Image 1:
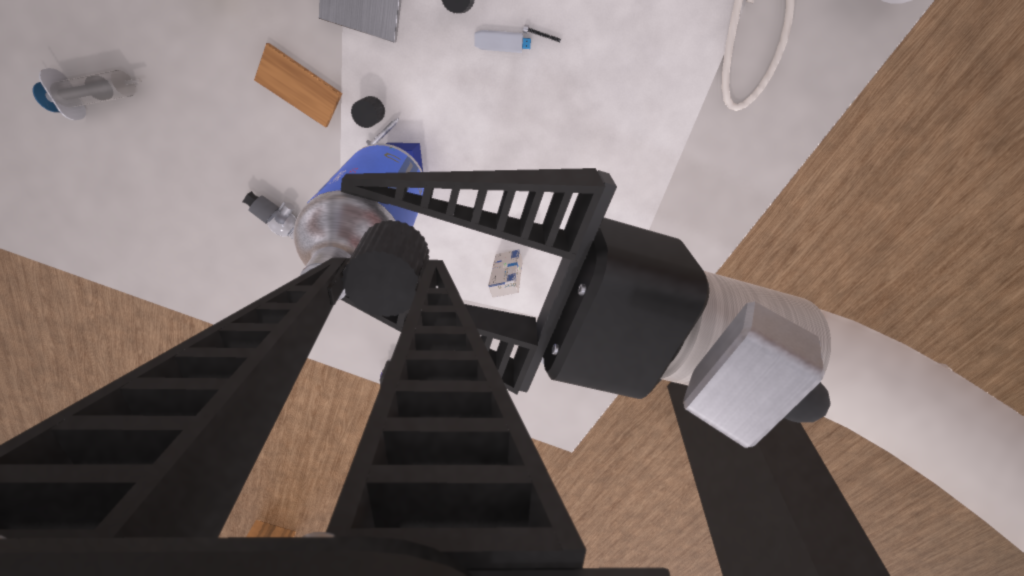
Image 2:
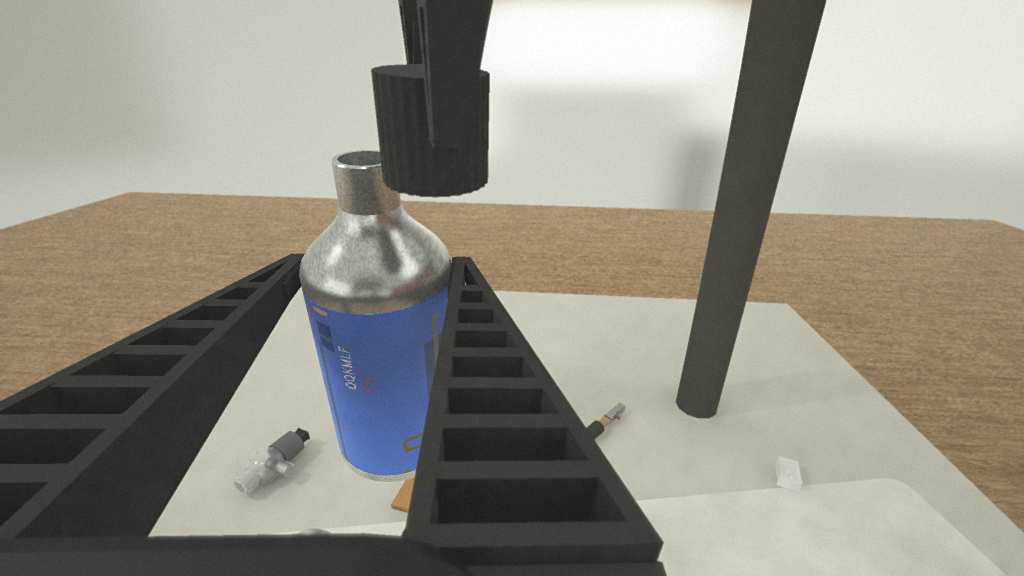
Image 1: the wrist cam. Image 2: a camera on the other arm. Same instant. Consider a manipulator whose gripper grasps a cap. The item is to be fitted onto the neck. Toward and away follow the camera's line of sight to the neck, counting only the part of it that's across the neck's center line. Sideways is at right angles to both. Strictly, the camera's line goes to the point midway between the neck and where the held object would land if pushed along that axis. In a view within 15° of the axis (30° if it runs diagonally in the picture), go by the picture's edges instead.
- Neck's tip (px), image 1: (323, 283)
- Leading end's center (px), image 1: (395, 251)
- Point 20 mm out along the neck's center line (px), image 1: (304, 314)
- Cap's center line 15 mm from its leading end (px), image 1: (386, 272)
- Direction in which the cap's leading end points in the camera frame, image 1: [-0.03, -0.53, 0.85]
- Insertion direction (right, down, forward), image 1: [-0.03, -0.53, 0.85]
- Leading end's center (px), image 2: (436, 179)
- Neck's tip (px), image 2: (364, 158)
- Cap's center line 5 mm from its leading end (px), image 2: (435, 157)
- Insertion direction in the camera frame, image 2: [-0.05, 0.85, 0.53]
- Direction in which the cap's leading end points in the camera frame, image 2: [-0.05, 0.85, 0.53]
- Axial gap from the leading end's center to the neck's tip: 2.6 mm
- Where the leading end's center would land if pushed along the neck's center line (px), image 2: (436, 189)
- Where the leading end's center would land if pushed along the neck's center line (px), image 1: (396, 247)
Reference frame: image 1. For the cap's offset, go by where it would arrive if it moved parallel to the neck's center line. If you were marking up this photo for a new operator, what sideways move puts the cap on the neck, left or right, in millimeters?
Left, 17.0 mm
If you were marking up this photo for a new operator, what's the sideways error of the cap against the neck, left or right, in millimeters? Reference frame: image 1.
Right, 17.0 mm
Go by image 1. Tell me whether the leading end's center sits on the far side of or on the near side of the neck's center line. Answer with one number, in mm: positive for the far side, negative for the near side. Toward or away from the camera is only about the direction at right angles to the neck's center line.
-28.4
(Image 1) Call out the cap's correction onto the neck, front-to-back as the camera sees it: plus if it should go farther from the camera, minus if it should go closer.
+28.4 mm
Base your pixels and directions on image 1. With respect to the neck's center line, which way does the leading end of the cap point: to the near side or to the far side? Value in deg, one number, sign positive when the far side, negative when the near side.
0
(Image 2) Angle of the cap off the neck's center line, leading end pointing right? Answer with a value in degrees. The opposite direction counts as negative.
0
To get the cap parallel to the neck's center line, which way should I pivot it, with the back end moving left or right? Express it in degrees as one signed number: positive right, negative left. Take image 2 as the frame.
0
